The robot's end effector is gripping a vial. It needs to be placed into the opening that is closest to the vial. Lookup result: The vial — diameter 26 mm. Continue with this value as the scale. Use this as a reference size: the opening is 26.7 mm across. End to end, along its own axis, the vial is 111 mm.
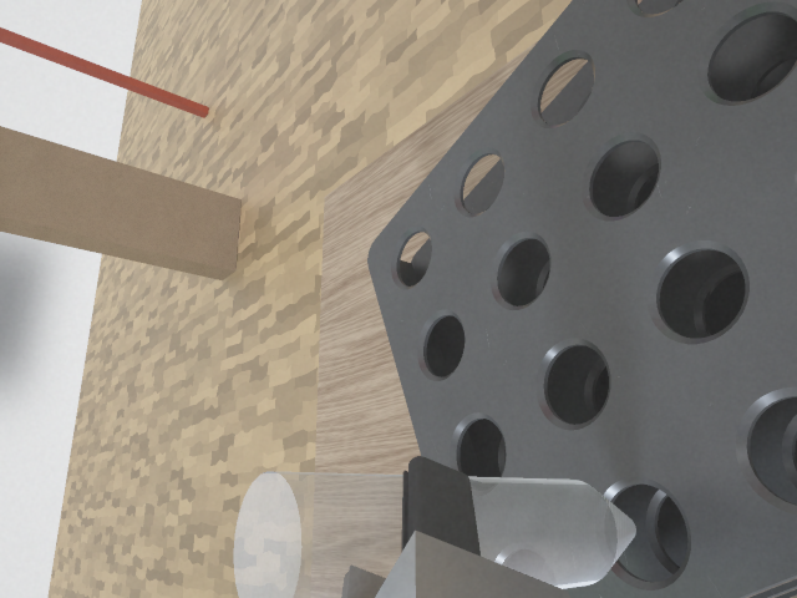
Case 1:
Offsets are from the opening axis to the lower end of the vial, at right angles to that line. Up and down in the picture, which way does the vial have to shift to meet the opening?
Down
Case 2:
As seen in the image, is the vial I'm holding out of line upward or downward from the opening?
upward
